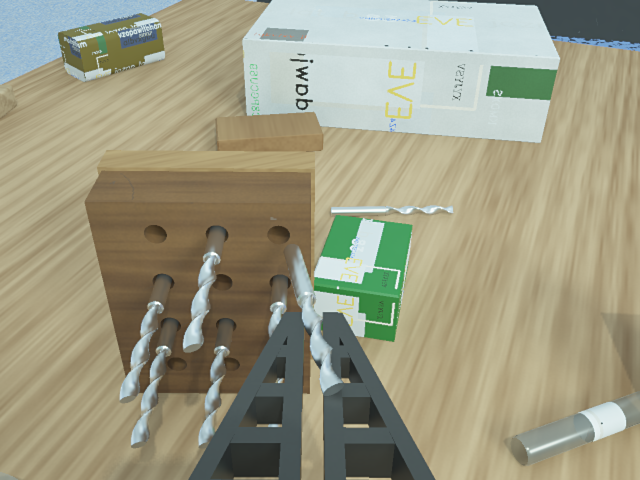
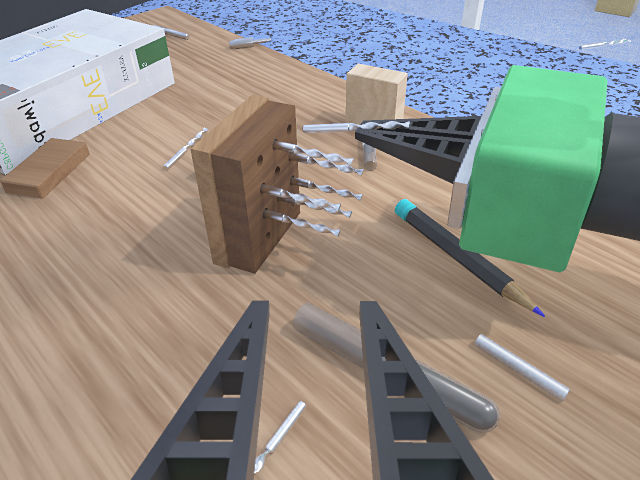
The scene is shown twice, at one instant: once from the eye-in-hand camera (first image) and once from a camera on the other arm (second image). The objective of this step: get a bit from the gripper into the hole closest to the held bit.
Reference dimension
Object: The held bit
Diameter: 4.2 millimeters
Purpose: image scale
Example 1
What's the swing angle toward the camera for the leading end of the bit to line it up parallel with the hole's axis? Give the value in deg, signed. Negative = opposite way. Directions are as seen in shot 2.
-3

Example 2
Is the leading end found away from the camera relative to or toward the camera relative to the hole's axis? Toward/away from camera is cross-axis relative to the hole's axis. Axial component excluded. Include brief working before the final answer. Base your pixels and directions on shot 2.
Shot 2: leading end at (303, 129), hole at (289, 129)
Shot 1: leading end at (291, 250), hole at (278, 235)
Let g be the gap along the axis, d the offset away from shot 2's camera, and s the offset downward in shot 2
s ≈ -1.8 mm
In shot 2 it looks 7.2 mm out along the axis: 0.92 g + 0.4 d = 7.2
In shot 1 it looks 3.6 mm across the axis (right is positive): 0.89 d - 0.45 s = 3.6
Solving: g = 6.5 mm, d = 3.1 mm
Final answer: away
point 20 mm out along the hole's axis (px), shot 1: (274, 284)
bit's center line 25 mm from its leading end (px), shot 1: (307, 302)
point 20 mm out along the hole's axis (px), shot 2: (324, 137)
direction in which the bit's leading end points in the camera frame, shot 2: [-0.96, -0.02, 0.29]
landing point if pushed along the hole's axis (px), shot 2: (292, 126)
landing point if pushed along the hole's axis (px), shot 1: (292, 235)
